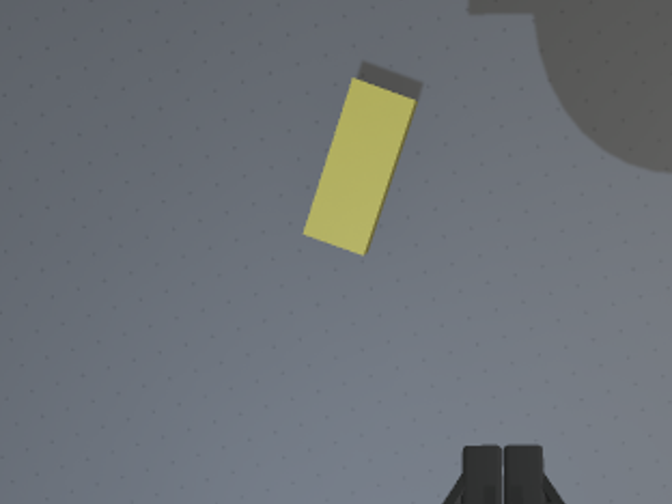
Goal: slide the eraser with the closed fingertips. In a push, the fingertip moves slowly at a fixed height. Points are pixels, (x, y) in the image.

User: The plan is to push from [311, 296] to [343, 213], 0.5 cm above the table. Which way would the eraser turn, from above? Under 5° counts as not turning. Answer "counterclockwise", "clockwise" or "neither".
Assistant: neither
